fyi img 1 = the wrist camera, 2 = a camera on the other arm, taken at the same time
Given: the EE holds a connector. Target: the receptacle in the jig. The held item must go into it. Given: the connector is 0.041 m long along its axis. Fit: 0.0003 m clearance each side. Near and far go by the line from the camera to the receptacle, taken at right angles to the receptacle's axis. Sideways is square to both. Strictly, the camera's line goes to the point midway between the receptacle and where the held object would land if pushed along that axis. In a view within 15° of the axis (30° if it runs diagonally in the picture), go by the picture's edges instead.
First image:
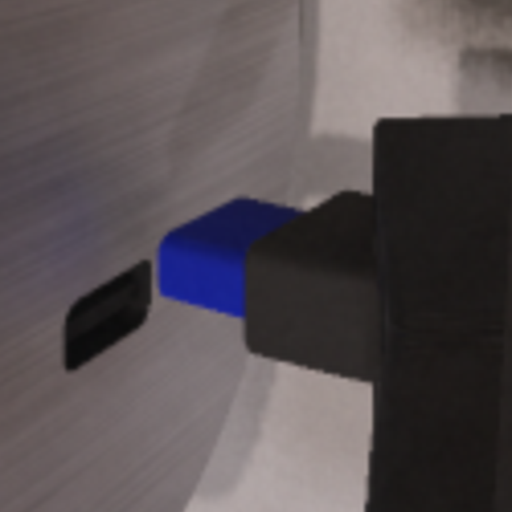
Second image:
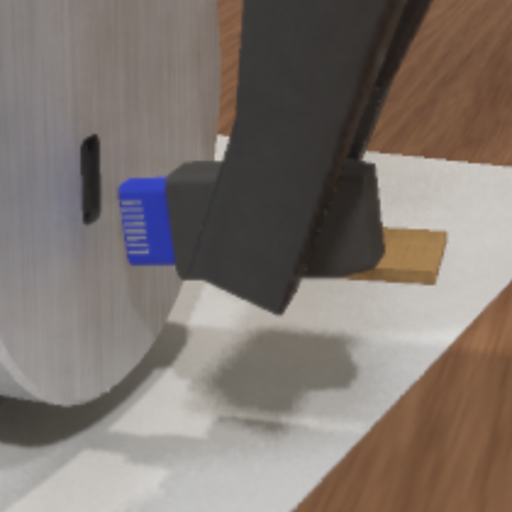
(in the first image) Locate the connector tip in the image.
[202, 245]
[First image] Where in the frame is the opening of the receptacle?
[109, 314]
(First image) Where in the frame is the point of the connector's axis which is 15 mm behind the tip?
[362, 282]
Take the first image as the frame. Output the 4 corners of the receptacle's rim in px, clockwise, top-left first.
[64, 306], [153, 253], [149, 321], [62, 379]
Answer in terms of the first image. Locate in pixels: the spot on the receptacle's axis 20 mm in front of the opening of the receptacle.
[339, 375]
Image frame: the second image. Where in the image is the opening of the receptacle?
[91, 179]
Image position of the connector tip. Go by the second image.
[129, 221]
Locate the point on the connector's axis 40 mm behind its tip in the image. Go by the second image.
[369, 216]
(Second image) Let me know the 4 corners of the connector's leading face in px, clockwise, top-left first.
[116, 186], [131, 175], [142, 256], [128, 268]
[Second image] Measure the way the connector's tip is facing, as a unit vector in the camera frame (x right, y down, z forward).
[-0.93, 0.05, 0.38]
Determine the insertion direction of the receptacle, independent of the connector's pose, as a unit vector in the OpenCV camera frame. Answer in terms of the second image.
[-0.92, -0.07, 0.40]
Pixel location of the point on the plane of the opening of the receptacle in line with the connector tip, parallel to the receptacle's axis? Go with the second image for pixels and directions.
[106, 219]
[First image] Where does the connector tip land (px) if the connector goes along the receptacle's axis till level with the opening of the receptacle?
[159, 233]
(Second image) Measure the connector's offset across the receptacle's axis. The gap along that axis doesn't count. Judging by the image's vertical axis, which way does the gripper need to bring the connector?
Up
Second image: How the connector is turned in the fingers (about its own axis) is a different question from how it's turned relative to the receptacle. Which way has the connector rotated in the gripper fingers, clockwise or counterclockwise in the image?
Clockwise
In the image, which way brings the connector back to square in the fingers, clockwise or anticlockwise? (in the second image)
anticlockwise
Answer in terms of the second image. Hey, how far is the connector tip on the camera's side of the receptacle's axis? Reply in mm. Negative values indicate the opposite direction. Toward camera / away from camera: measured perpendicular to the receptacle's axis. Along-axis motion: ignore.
-7.3
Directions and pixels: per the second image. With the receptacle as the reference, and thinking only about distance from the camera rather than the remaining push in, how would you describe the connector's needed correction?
Closer to the camera
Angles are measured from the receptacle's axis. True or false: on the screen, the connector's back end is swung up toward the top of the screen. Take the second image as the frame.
True
